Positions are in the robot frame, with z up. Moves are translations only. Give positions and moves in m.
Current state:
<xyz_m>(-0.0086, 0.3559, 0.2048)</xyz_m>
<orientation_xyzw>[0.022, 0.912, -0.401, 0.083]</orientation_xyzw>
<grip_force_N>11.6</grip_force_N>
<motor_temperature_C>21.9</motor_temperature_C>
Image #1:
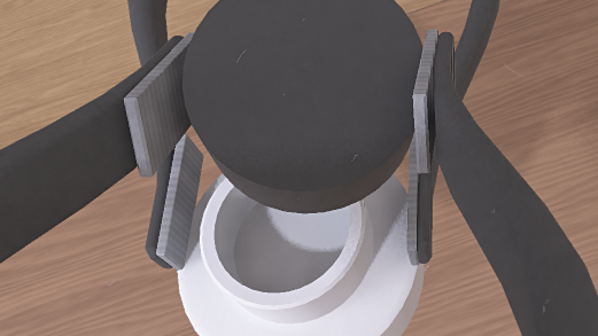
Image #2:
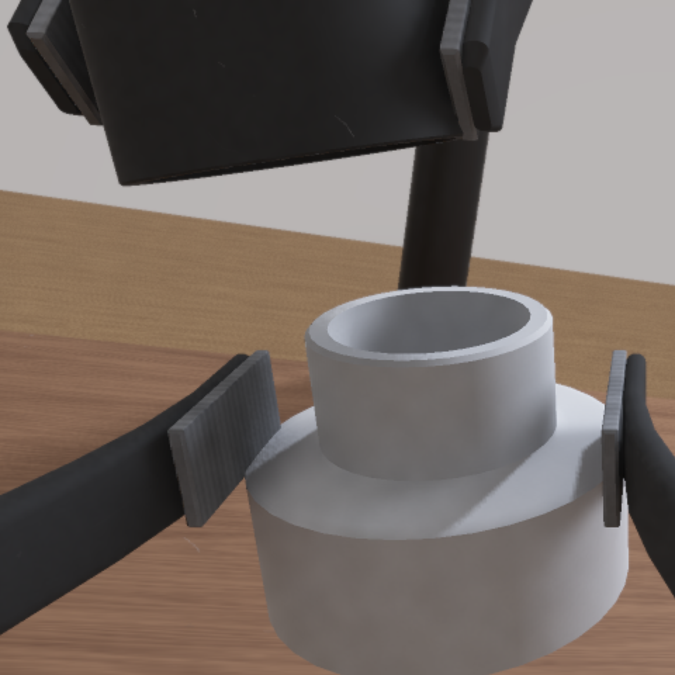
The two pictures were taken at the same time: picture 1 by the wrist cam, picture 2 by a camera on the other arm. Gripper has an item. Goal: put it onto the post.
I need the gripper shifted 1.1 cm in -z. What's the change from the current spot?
(0.0000, 0.0000, -0.0110)
